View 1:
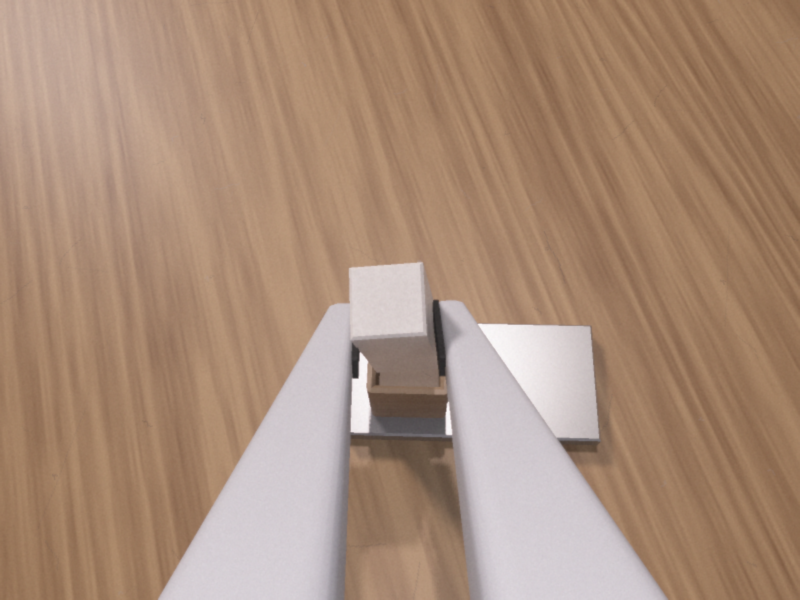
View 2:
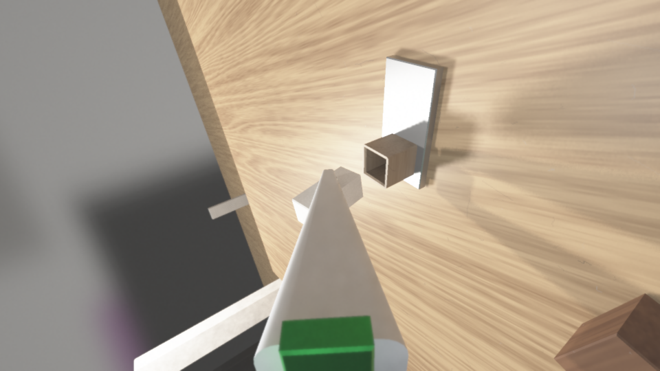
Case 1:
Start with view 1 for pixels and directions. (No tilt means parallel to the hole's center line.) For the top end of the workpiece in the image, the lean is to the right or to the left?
left
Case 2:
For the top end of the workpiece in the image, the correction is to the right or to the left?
right
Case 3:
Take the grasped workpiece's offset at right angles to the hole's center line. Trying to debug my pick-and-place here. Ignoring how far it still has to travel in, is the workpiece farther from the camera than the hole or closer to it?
Closer
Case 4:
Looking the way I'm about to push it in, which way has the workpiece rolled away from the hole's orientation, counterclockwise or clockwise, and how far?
Counterclockwise, 3°.
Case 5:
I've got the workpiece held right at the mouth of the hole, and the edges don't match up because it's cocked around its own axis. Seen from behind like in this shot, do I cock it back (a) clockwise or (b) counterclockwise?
a
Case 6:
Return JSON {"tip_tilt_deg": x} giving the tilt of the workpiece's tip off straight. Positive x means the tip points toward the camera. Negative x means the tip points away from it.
{"tip_tilt_deg": -8}
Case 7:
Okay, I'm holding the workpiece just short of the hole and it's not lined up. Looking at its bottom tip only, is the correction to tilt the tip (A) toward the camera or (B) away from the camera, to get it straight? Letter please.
A
